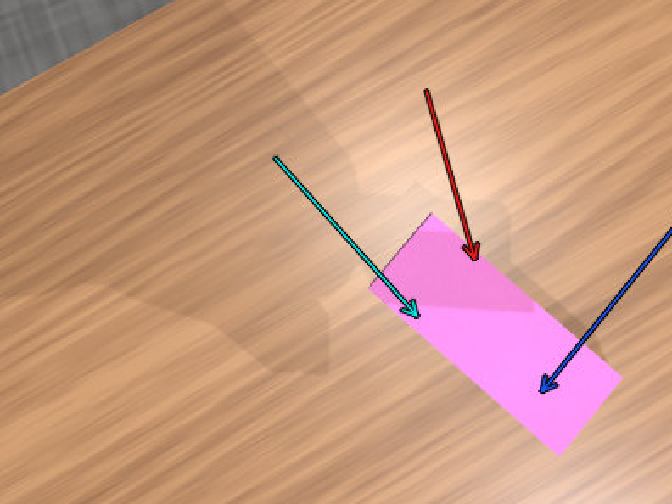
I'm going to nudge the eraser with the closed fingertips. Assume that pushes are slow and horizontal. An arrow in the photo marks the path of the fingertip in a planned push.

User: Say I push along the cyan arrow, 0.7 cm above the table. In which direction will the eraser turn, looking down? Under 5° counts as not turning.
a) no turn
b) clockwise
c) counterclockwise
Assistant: c
